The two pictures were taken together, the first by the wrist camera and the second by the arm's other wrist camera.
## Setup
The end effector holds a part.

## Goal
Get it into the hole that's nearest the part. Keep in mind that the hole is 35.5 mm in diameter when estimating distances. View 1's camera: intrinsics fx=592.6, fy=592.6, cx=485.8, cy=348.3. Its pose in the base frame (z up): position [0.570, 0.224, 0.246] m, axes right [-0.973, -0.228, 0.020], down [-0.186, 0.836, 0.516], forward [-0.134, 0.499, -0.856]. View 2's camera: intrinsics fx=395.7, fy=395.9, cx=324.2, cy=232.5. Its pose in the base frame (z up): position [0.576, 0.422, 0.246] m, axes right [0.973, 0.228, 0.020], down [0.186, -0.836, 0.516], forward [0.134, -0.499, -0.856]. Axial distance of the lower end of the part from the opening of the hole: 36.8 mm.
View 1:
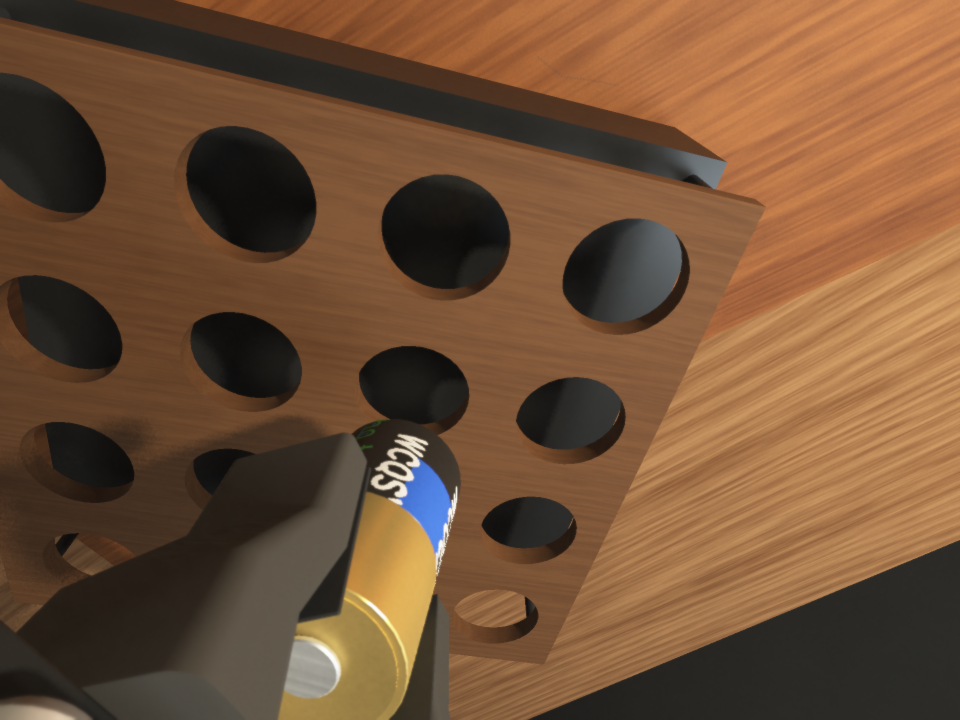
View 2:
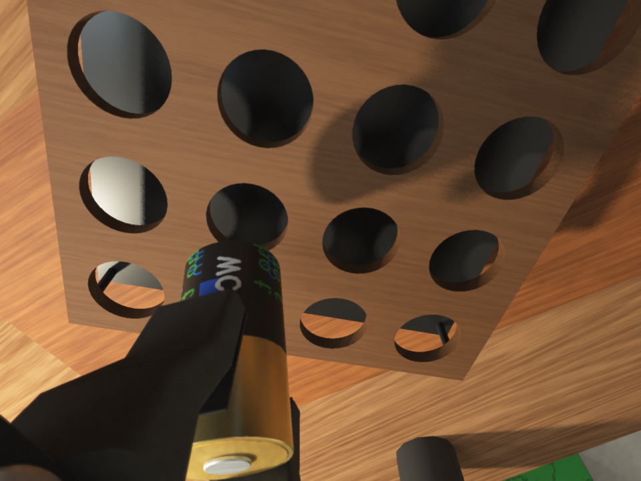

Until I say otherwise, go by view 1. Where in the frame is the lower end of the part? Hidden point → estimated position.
x=397, y=477

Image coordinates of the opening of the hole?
x=412, y=394

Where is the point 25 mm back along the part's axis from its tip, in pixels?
x=370, y=533

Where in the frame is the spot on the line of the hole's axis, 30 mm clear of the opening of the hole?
x=402, y=460

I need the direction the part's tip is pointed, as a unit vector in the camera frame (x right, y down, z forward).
[0.10, -0.28, 0.95]

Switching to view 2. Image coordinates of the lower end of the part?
x=233, y=271

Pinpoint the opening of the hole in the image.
x=247, y=220

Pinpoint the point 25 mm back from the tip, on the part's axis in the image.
x=231, y=334

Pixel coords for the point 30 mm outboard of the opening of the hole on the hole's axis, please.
x=235, y=260

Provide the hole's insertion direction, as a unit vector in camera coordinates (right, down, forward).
[-0.02, -0.52, 0.86]

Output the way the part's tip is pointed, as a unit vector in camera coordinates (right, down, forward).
[-0.13, -0.71, 0.69]

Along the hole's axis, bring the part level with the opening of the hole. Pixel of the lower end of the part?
x=248, y=221

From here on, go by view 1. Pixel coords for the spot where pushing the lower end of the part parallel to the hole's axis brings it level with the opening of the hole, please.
x=410, y=394

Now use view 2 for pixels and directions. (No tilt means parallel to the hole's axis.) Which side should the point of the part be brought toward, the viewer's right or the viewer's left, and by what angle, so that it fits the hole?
The viewer's right, 11°

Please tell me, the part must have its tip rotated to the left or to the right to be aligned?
To the right.

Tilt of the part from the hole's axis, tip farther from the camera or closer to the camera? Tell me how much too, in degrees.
12° closer

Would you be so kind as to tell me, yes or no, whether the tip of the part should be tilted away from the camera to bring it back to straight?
Yes
